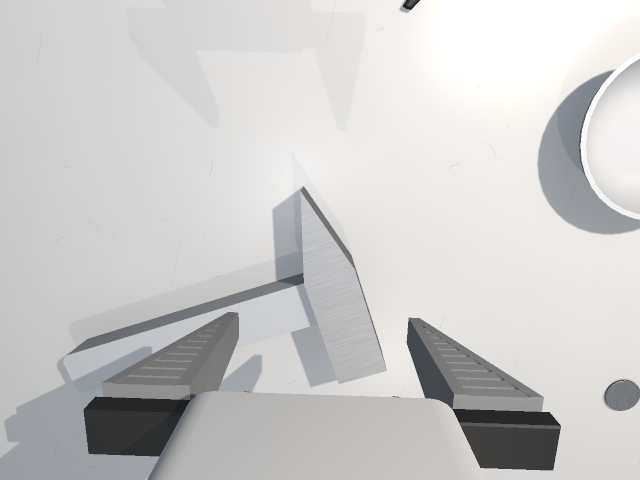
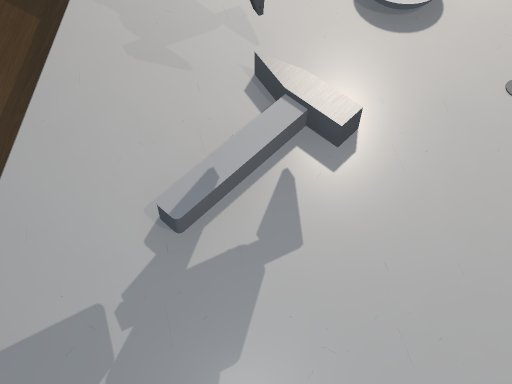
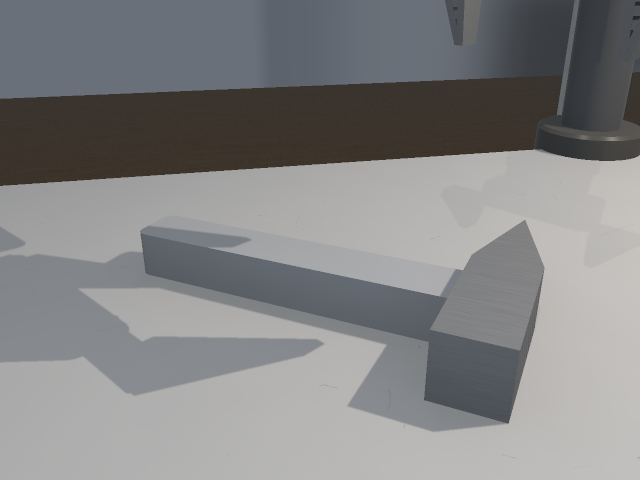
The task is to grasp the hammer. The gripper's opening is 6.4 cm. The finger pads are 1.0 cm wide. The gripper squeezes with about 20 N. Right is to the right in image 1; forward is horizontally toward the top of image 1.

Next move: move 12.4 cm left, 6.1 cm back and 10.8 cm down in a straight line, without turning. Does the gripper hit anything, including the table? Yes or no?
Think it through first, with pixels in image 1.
Path of the gripper's tip: [323, 327] to [140, 341]
Height above the table: 12.0 cm to 1.2 cm
After 15.8 cm, a finger hits the hammer at [102, 344].
Answer: Yes
